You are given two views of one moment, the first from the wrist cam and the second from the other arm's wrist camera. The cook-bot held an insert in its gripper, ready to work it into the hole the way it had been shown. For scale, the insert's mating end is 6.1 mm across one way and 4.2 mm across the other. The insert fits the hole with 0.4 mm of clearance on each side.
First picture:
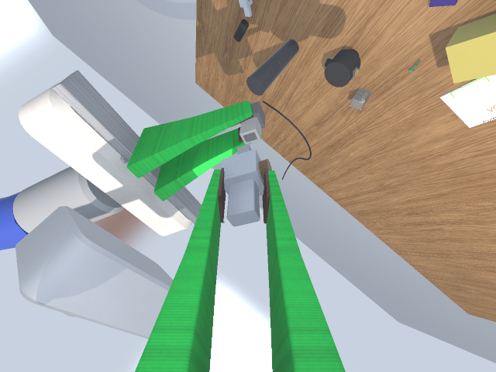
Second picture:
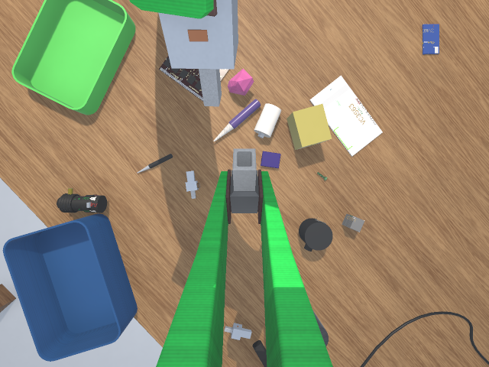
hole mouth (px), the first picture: [250, 137]
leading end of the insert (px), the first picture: [244, 149]
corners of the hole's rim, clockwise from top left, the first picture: [242, 136], [254, 132], [257, 139], [246, 142]
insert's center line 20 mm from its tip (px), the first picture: [244, 177]
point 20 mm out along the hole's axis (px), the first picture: [247, 161]
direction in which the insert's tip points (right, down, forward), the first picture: [0.00, -0.72, 0.70]
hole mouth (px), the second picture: [244, 158]
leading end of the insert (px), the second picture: [213, 100]
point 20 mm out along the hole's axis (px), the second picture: [244, 110]
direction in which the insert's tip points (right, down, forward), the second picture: [0.00, 0.64, 0.76]
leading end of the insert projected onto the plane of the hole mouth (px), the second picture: [219, 153]
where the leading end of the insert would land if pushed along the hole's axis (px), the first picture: [247, 123]
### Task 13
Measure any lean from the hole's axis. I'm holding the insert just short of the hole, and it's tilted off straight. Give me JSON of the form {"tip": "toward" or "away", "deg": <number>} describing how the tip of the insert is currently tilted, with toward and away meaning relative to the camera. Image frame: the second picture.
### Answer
{"tip": "toward", "deg": 4}
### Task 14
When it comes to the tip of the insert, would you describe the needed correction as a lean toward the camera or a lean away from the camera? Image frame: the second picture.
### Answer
Away
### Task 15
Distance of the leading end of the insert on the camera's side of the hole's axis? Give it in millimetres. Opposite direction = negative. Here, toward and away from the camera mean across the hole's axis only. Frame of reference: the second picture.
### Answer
-3.0
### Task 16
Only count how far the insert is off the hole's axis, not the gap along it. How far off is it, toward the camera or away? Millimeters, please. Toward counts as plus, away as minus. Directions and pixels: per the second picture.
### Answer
-3.0 mm
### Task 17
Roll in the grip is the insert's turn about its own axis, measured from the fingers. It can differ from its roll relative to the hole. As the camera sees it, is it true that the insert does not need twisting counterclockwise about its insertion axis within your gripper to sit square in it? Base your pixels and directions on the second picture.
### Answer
Yes
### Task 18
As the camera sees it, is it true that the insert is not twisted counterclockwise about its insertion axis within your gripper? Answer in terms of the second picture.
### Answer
No
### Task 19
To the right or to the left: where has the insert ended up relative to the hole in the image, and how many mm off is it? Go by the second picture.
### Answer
To the left, 8.6 mm
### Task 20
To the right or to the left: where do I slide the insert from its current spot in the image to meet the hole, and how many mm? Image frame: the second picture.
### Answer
To the right, 8.6 mm
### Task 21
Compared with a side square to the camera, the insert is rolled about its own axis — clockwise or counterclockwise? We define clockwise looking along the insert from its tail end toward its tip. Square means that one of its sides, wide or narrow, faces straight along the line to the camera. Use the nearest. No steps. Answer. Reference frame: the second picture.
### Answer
clockwise
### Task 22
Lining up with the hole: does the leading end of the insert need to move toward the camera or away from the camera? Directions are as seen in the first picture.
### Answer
away
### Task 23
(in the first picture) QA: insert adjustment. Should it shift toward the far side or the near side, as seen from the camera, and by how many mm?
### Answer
Far side, 8.8 mm
